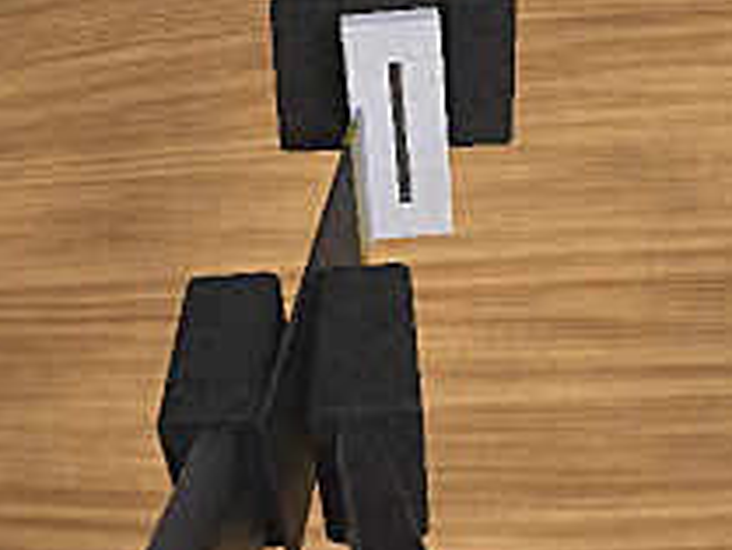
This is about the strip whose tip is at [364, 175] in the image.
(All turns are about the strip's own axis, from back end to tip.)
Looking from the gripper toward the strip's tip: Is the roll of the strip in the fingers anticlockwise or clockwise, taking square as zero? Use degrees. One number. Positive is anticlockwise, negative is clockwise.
0.1

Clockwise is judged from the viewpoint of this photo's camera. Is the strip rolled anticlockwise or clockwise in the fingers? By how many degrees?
Anticlockwise, 0.1°
